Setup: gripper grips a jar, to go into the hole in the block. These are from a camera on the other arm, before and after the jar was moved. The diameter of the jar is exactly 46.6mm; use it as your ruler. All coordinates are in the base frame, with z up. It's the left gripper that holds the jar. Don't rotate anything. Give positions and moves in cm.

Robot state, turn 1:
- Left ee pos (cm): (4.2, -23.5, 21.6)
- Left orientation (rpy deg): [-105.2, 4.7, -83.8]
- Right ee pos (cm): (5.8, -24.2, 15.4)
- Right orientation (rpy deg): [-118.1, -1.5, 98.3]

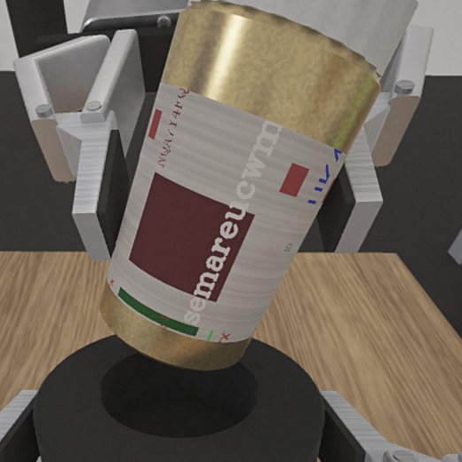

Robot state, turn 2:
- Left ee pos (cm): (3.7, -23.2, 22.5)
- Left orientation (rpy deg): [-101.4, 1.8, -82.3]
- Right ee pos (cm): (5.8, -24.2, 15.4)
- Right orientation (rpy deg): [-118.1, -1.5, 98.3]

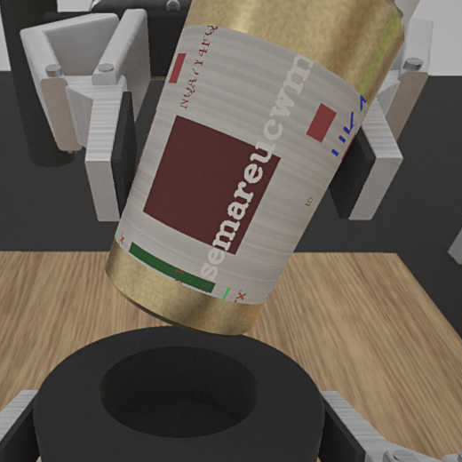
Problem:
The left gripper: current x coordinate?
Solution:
3.7
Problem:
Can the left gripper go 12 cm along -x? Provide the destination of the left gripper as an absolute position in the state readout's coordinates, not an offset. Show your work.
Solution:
Now at (3.7, -23.2, 22.5)
Move by (-12.0, 0.0, 0.0)
x: 3.7 - 12.0 = -8.3
y: -23.2 + 0.0 = -23.2
z: 22.5 + 0.0 = 22.5
Answer: (-8.3, -23.2, 22.5)
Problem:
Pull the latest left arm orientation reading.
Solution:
[-101.4, 1.8, -82.3]
